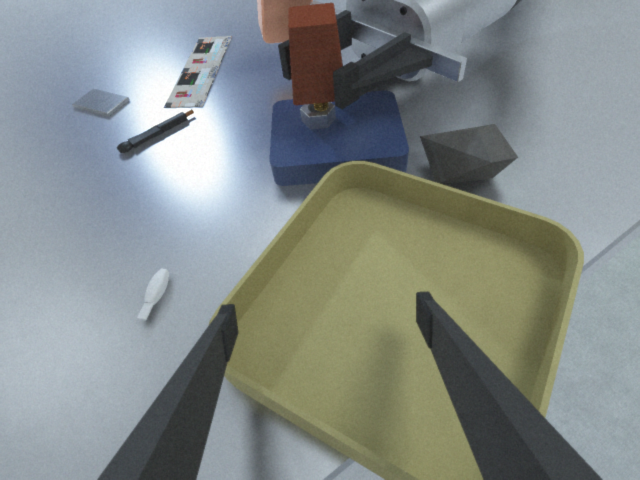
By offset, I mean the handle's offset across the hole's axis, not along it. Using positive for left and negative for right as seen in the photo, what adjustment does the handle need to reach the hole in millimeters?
+2.7 mm
